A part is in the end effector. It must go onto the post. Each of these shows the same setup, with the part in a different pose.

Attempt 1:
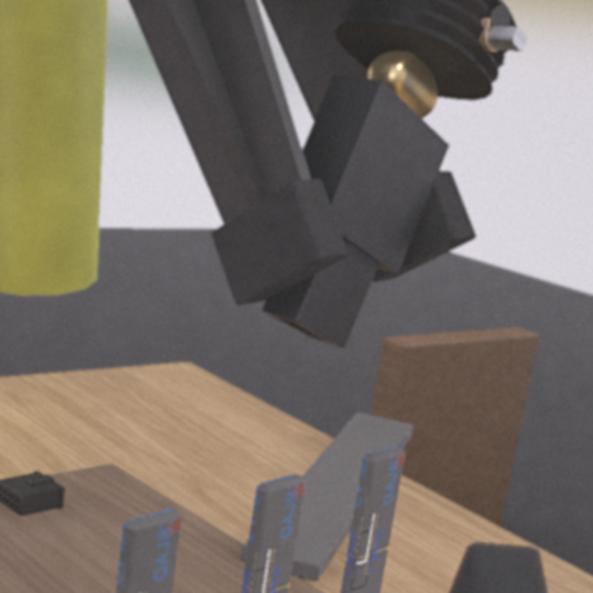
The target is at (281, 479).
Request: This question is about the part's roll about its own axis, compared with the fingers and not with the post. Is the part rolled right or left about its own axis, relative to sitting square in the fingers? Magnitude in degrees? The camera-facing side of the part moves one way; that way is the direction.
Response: 0°
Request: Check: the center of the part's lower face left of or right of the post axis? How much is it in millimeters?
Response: 0 mm
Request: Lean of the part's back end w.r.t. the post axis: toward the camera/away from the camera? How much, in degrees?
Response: Away, 20°
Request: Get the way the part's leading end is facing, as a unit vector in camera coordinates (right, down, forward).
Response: [-0.38, 0.92, -0.07]

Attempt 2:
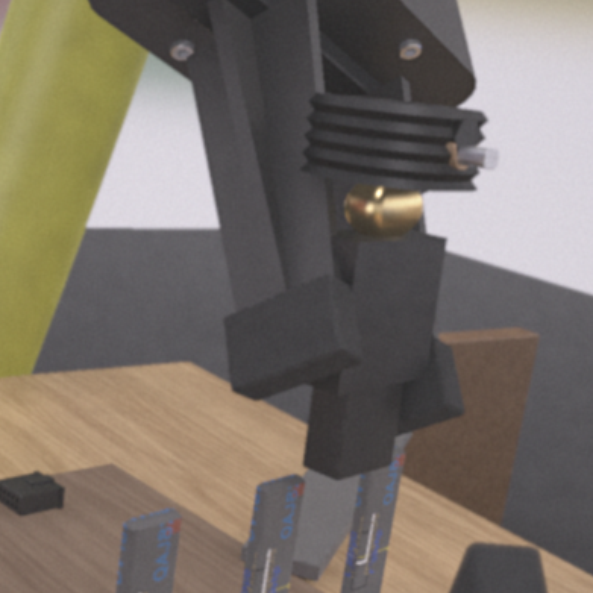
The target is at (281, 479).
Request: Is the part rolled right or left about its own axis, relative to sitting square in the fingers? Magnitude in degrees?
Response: Left, 1°
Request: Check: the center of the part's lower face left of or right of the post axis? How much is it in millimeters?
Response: Right, 12 mm
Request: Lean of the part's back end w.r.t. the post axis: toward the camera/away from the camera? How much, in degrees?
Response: Away, 1°
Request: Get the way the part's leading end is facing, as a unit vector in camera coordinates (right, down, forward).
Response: [-0.11, 0.97, 0.23]

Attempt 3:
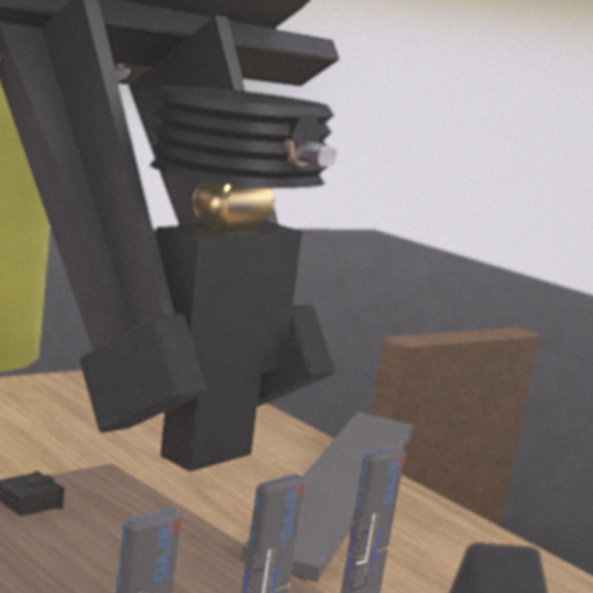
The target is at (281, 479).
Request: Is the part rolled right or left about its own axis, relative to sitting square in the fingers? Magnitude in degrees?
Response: 0°
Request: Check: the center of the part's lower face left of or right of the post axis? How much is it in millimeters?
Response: Left, 15 mm
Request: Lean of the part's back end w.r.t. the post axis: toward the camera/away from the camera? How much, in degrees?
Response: Toward, 1°
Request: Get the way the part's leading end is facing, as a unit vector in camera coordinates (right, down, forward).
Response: [-0.10, 0.96, 0.27]
